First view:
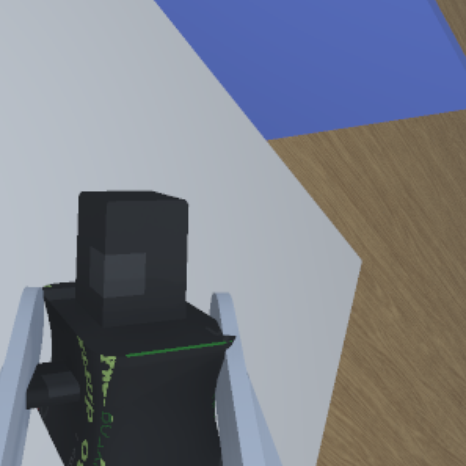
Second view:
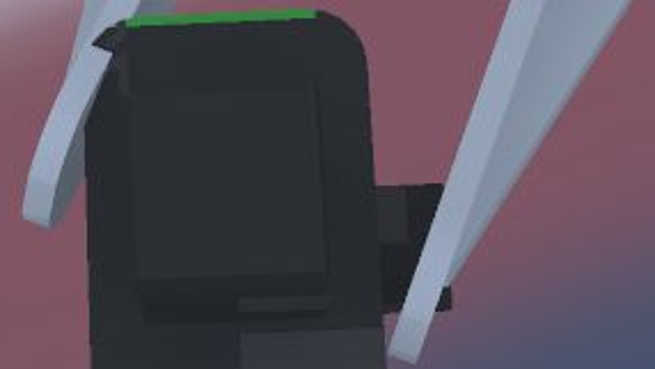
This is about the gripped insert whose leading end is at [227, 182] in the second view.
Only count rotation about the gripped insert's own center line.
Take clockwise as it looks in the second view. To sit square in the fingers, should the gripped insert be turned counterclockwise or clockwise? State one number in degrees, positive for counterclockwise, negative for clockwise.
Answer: -23
